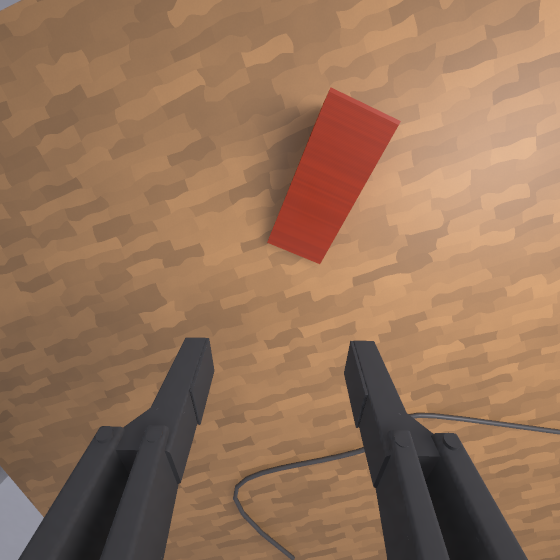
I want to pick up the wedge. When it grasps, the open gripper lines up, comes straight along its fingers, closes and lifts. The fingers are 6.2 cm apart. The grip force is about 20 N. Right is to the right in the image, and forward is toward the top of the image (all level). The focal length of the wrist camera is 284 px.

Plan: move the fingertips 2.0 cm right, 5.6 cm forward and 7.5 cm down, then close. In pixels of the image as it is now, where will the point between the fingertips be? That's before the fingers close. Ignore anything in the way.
(311, 217)

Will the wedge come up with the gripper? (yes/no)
no
